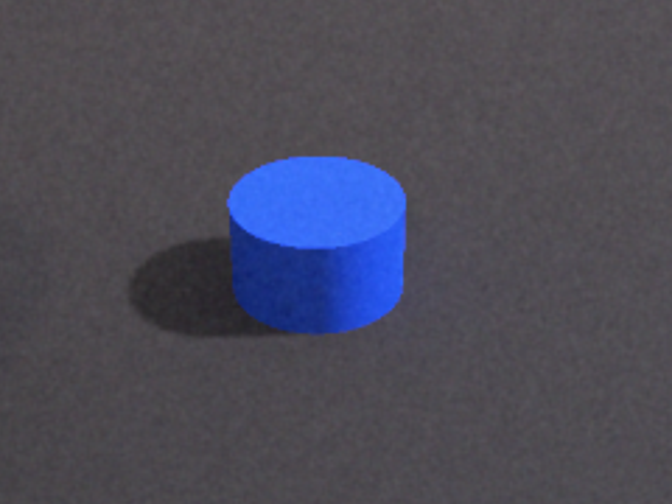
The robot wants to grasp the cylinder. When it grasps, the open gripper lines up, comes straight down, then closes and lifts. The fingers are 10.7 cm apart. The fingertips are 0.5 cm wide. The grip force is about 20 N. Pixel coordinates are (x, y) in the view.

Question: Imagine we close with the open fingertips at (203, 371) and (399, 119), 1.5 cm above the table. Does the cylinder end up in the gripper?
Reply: Yes.
